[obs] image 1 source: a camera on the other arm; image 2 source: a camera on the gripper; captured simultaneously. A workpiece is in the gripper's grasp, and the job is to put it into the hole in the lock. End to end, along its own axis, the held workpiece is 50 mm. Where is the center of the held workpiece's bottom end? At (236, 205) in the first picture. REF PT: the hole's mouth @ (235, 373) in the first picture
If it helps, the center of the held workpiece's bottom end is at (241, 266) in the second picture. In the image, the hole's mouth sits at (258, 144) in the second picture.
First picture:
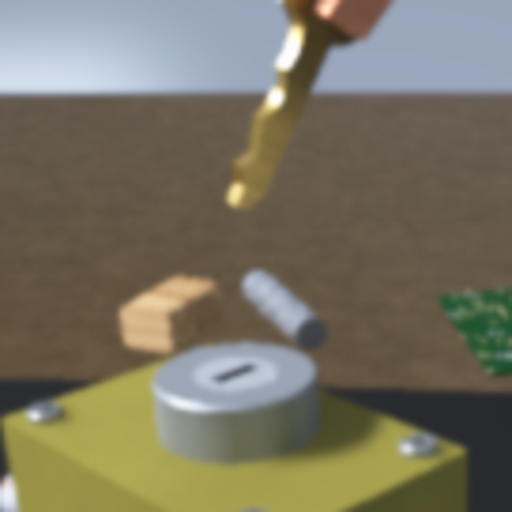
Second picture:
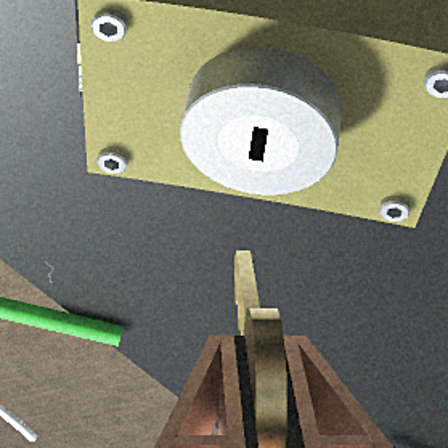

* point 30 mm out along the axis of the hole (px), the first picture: (220, 193)
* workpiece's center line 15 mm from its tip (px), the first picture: (276, 115)
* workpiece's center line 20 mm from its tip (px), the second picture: (250, 330)
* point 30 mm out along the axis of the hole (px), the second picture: (233, 288)
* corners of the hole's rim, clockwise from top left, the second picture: (253, 126), (268, 128), (263, 161), (248, 159)
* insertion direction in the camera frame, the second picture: [0.16, -0.88, 0.45]
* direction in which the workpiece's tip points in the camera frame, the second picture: [-0.01, -0.54, 0.84]
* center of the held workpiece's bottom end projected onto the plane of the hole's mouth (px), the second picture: (263, 134)
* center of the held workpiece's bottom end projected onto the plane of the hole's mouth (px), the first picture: (248, 370)
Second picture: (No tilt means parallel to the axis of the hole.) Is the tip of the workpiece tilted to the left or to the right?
The tip is tilted to the left.
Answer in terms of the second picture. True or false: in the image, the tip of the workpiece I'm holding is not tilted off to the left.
False
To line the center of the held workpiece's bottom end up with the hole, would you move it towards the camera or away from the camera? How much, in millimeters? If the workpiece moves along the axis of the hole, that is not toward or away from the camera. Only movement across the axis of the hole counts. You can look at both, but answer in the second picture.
2.5 mm away
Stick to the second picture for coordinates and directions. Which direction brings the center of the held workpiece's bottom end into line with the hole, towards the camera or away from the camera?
away
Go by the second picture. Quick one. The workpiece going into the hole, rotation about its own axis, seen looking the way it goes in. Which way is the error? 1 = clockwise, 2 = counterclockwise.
2
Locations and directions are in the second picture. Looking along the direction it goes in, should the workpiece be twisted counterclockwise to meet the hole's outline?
No.
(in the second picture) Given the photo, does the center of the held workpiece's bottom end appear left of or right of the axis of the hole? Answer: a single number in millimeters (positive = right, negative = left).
+0.5
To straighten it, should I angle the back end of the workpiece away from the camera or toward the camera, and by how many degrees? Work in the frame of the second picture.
Away from the camera, 31 degrees
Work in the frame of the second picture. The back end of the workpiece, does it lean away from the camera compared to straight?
No
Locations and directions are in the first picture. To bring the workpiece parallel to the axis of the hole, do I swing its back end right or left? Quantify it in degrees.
29° left
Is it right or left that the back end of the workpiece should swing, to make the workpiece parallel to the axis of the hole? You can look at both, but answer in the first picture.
left
